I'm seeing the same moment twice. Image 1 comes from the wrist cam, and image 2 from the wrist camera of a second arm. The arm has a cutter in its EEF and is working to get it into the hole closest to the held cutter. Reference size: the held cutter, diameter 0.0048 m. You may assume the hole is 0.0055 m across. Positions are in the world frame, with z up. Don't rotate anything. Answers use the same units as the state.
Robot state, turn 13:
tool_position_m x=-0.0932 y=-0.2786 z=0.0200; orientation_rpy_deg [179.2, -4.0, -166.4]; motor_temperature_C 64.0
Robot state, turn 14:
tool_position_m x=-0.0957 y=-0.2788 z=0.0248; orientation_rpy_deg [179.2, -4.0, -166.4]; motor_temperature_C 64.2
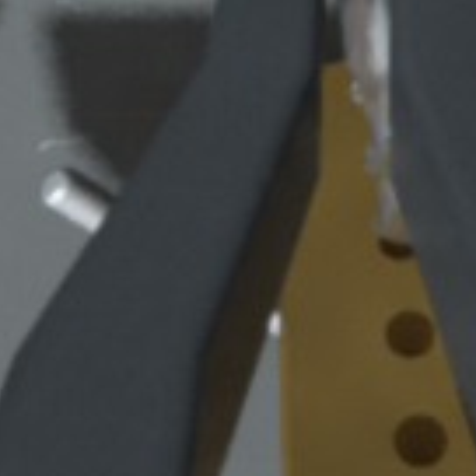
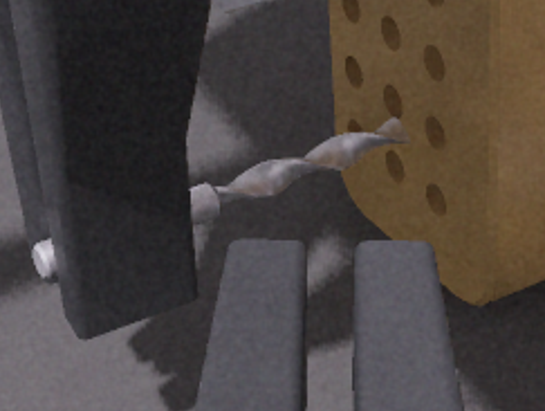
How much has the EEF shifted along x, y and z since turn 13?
x=-0.0025 y=-0.0002 z=0.0048

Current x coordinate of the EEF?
-0.0957 m
